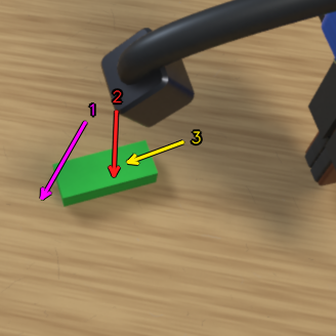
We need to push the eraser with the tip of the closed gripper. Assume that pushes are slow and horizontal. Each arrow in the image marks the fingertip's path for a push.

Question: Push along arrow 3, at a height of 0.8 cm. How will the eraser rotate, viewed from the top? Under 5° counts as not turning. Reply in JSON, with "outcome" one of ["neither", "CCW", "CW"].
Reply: {"outcome": "neither"}
